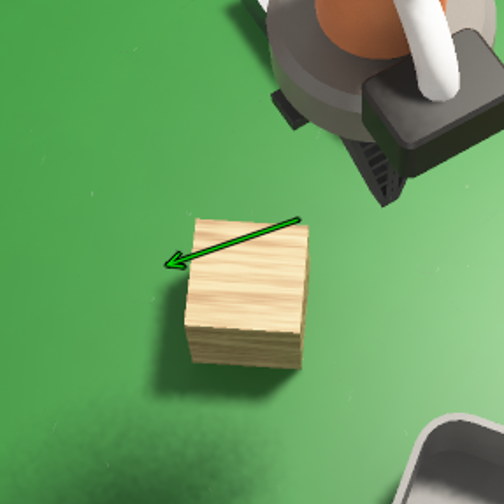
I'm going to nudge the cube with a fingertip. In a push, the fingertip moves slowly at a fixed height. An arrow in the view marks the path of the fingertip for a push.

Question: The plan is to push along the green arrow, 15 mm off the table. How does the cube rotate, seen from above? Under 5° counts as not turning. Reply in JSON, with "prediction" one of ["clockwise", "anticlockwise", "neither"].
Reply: {"prediction": "anticlockwise"}
